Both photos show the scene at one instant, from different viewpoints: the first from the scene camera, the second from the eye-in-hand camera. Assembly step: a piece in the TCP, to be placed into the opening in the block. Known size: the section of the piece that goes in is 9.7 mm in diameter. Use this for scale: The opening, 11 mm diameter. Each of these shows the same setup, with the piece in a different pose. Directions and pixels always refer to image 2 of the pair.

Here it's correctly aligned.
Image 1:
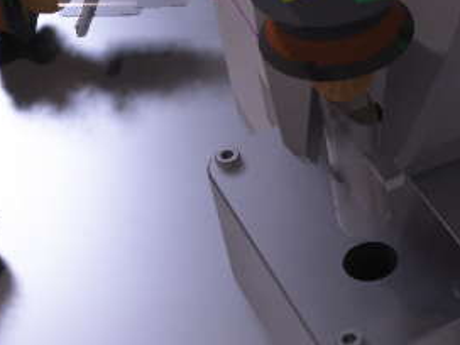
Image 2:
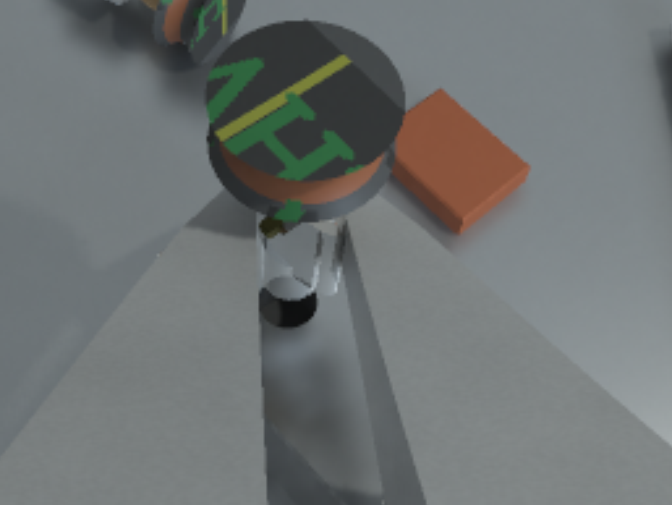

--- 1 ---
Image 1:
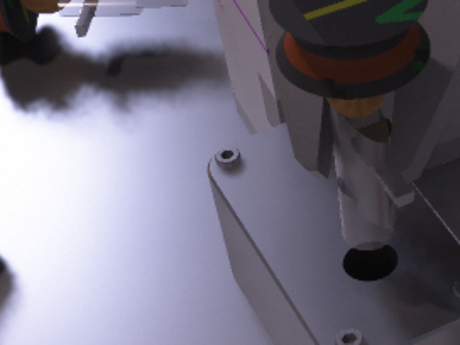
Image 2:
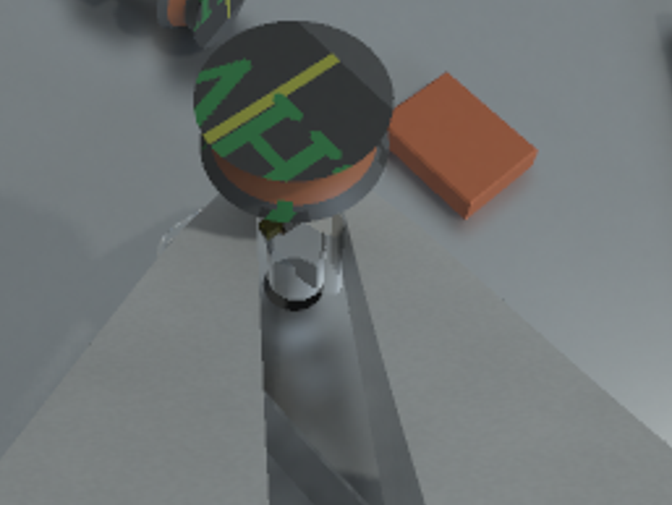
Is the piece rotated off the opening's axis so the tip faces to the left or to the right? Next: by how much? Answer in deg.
2.8 degrees right

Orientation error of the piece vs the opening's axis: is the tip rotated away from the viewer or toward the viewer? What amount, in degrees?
0.4 degrees away

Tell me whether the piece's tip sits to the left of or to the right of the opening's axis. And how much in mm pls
0 mm

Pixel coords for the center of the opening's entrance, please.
(293, 284)

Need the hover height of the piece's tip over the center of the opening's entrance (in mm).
6

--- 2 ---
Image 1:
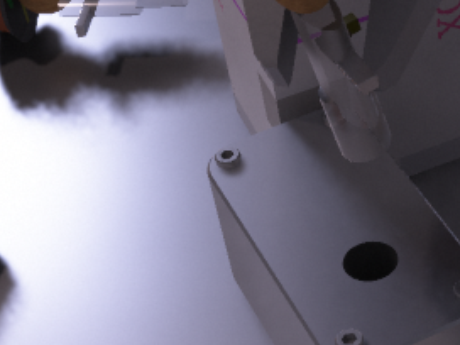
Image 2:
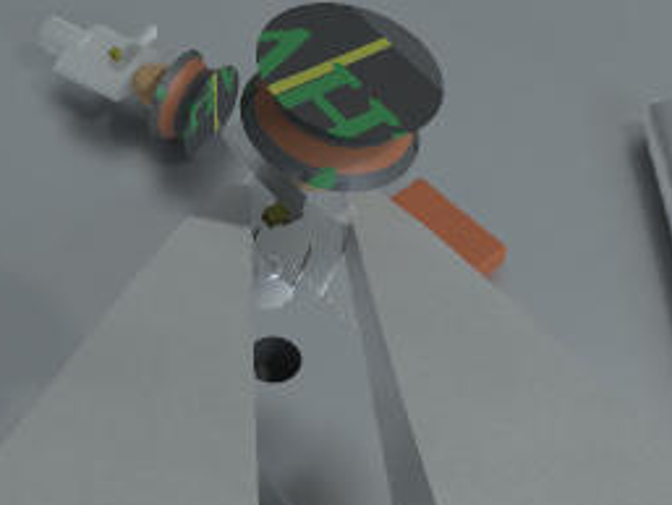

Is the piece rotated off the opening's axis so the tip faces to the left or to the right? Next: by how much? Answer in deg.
11.2 degrees left

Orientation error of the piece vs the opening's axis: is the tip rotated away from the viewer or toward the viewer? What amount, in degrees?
0.3 degrees toward

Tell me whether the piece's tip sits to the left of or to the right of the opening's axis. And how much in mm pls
2 mm left

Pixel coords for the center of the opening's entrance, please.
(273, 359)

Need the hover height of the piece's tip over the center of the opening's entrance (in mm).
29
